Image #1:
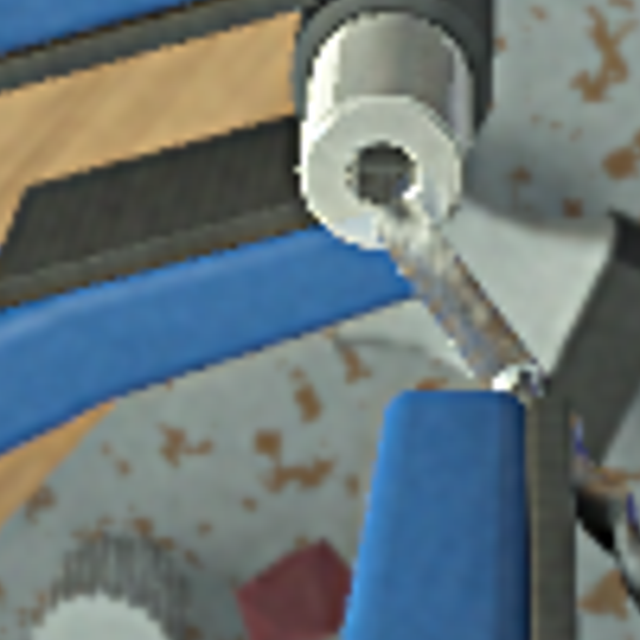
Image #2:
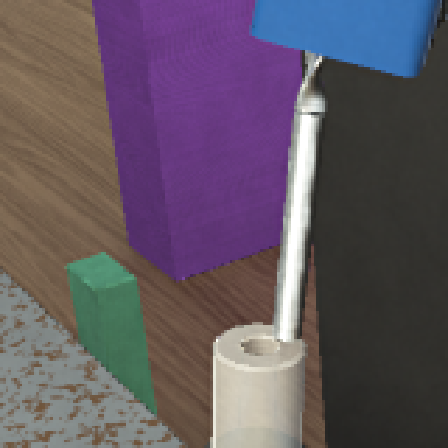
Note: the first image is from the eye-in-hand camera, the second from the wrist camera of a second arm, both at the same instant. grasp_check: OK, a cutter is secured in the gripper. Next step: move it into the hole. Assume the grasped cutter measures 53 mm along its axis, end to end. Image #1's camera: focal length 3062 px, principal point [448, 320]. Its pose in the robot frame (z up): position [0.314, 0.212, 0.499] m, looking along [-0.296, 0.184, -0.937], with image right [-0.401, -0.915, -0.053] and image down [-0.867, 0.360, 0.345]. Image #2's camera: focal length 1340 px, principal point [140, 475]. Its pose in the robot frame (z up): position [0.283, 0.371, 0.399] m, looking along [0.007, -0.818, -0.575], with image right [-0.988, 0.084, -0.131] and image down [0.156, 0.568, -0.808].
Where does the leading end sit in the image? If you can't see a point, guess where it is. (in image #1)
[398, 220]
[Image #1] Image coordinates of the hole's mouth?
[383, 175]
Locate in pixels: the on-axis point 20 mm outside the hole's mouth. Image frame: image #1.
[369, 323]
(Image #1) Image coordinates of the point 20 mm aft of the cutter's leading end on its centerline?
[501, 363]
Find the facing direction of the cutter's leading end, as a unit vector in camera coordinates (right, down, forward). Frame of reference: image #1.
[-0.29, -0.41, 0.86]
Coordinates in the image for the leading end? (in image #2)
[286, 339]
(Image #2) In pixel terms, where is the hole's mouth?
[259, 344]
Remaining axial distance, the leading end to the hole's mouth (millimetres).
0.5 mm
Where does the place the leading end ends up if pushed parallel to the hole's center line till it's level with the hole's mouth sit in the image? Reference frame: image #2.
[285, 344]
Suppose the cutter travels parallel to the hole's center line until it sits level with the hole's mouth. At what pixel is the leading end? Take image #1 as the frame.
[399, 217]
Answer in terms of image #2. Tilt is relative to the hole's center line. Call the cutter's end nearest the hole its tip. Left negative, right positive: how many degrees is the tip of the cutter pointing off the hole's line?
-4°
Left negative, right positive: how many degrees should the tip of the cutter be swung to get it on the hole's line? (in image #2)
4°
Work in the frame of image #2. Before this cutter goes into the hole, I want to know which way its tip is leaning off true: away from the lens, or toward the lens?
Toward the lens
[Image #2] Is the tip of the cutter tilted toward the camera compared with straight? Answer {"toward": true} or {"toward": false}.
{"toward": true}
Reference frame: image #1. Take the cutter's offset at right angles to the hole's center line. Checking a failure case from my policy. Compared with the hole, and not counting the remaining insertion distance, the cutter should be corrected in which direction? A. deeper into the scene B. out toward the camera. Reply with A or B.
B
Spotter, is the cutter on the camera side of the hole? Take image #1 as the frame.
No
